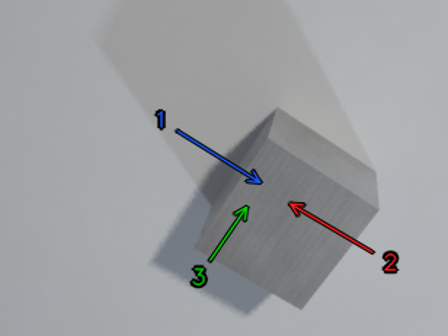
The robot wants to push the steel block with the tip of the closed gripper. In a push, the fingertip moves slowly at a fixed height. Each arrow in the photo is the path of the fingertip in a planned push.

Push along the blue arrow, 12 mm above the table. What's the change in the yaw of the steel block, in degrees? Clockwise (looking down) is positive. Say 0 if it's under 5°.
0
